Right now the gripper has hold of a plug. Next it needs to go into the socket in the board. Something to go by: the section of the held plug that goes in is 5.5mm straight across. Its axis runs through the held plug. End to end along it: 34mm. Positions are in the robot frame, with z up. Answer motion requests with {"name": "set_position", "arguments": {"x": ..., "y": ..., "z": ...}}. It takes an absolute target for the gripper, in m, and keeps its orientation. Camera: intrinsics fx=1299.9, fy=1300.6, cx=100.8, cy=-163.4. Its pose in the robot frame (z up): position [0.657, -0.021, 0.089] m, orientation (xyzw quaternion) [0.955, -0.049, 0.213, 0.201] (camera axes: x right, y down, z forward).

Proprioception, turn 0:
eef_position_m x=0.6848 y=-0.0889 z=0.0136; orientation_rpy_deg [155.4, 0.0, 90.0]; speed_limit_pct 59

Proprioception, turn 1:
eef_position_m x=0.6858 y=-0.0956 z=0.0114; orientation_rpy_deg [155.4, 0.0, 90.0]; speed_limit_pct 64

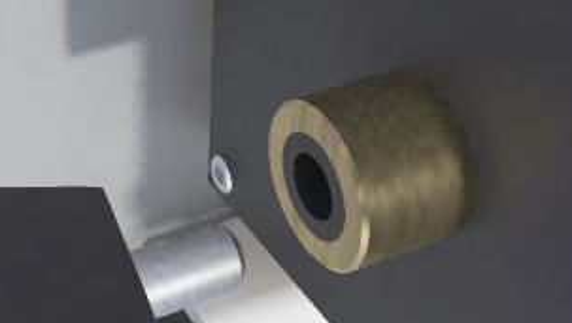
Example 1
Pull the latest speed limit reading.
64%
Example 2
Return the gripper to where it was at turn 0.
{"name": "set_position", "arguments": {"x": 0.6848, "y": -0.0889, "z": 0.0136}}
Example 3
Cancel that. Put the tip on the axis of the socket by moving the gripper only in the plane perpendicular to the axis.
{"name": "set_position", "arguments": {"x": 0.6858, "y": -0.0960, "z": 0.0067}}
